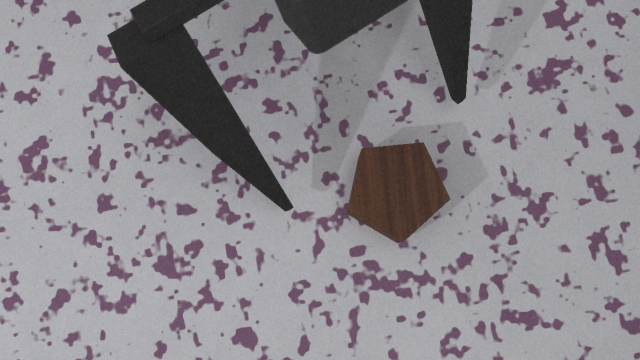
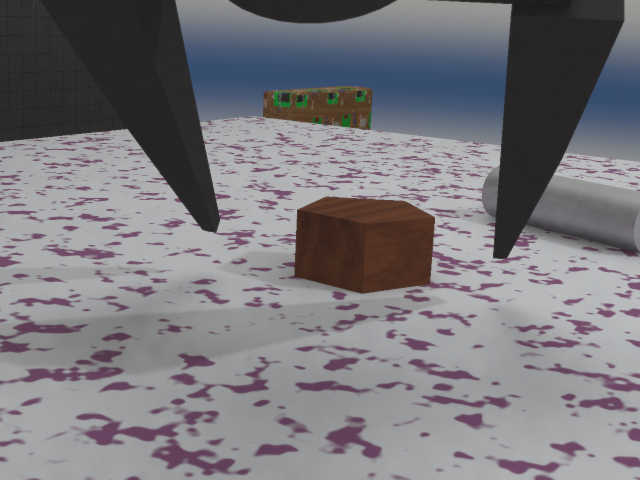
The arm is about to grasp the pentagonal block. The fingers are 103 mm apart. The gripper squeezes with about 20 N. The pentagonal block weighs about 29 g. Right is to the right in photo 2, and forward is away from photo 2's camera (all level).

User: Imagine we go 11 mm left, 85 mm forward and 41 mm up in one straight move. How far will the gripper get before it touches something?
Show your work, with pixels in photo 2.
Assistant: Path of the gripper's tip: (352, 239) to (327, 104)
Height above the table: 19 mm to 61 mm
Nothing is in the way.
Answer: All the way
